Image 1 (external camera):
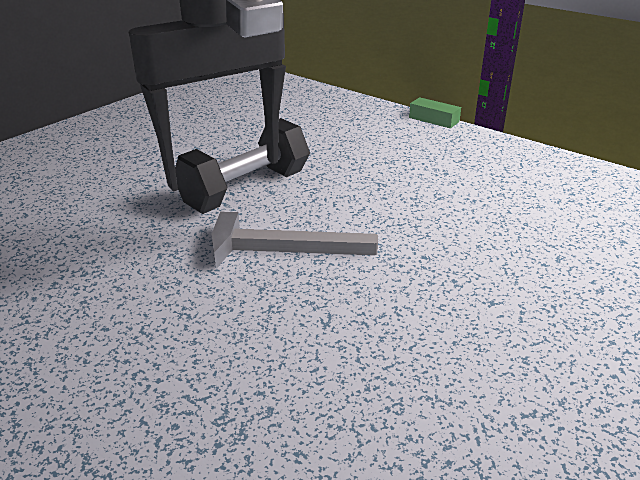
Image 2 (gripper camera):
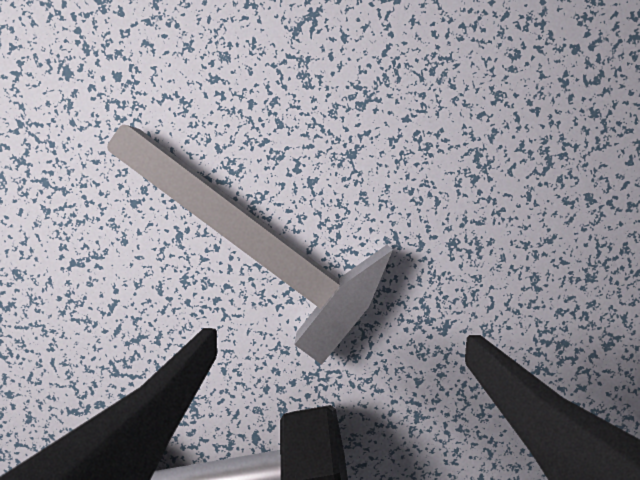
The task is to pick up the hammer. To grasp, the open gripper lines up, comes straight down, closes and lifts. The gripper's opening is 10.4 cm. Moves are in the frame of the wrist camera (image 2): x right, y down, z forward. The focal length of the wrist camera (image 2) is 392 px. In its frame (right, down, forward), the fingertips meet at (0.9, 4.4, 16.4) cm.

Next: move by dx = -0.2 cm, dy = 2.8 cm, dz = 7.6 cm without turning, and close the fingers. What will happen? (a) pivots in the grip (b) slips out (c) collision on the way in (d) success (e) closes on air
b

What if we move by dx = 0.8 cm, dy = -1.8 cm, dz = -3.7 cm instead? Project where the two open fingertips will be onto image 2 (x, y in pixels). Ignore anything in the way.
(211, 316) and (531, 324)

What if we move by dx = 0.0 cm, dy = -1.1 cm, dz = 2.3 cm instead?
(229, 306) and (447, 311)

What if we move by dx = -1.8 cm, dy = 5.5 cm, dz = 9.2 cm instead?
(227, 389) and (386, 394)

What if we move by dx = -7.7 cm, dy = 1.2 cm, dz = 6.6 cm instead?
(115, 334) and (293, 338)

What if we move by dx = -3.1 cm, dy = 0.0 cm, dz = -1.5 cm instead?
(125, 352) and (398, 359)

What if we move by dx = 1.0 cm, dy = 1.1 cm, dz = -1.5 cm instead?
(232, 381) and (505, 388)

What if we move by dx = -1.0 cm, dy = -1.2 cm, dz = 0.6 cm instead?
(198, 311) and (437, 317)
